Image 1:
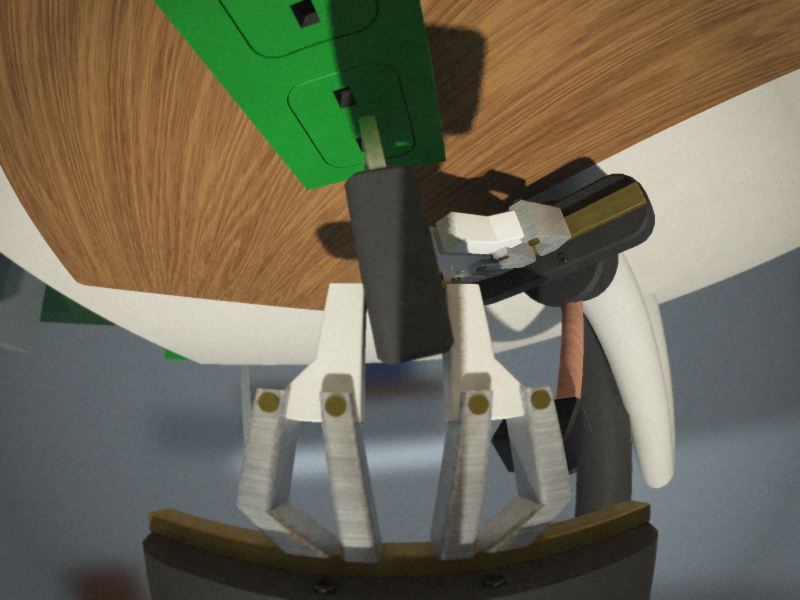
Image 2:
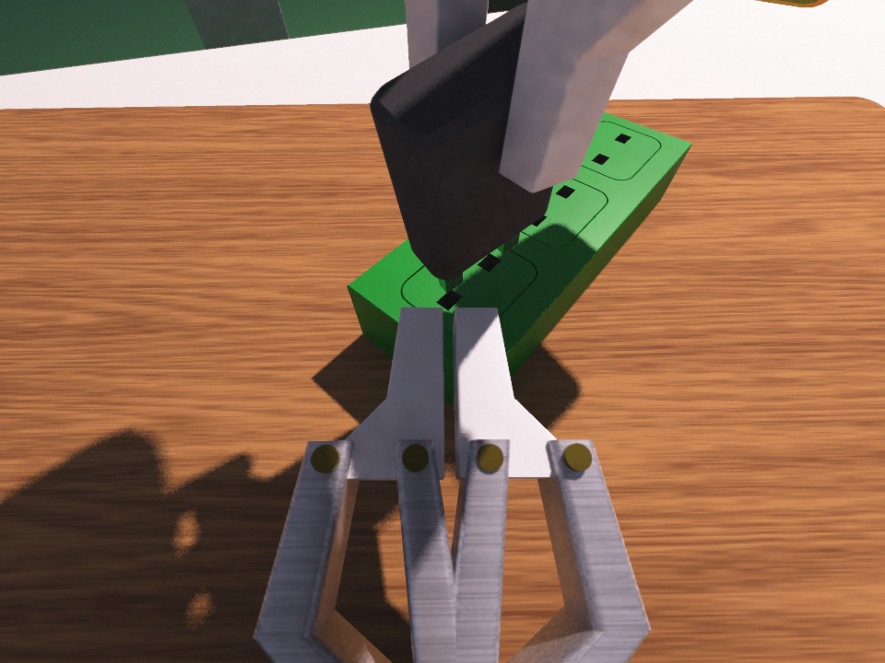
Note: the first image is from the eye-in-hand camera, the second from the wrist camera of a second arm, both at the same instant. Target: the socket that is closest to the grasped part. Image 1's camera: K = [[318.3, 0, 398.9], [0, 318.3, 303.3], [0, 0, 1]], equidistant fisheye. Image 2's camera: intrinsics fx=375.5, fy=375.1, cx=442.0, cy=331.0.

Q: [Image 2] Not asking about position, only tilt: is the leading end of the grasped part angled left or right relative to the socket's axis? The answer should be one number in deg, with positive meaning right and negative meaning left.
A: 3

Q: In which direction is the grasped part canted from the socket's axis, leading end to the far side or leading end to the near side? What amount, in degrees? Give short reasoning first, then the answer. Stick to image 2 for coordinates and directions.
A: If it were straight, the grasped part would be seen about 44° from end-on
It's seen about 31° from end-on
Its rear end leans 44 - 31 = 13° to the near side, so its leading end points to the far side
=> Far side, 13 deg

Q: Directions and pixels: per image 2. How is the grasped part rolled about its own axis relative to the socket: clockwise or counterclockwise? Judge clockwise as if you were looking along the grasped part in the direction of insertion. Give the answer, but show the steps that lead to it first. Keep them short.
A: Across its leading end, its midline runs from (443, 289) to (514, 240)
Matched to the socket, that would run from (450, 296) to (506, 234)
So it's rolled about 14° clockwise
=> Clockwise

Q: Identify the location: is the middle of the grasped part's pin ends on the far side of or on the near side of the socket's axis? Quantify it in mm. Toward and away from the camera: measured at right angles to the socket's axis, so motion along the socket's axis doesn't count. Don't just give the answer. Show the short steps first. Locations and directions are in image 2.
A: Image 2: leading end at (479, 264), socket at (470, 280)
Image 1: leading end at (367, 143), socket at (356, 122)
Let g be the gap along the axis, d the offset away from image 2's camera, and s the offset to the right in image 2
s ≈ 2.5 mm
In image 2 it looks 5.2 mm out along the axis: 0.66 g + 0.75 d - 0.01 s = 5.2
In image 1 it looks 6.6 mm out along the axis: 0.66 g - 0.47 d - 0.58 s = 6.6
Solving: g = 10.5 mm, d = -2.3 mm
=> Near side, 2.3 mm
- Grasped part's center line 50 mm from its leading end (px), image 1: (401, 307)
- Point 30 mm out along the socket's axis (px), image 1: (357, 195)
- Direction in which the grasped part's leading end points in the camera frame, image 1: [-0.20, -0.98, 0.07]
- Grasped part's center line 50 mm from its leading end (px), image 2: (479, 128)
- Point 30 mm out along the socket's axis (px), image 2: (475, 208)
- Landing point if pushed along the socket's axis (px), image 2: (476, 286)
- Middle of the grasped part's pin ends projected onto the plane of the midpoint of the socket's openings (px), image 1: (366, 121)
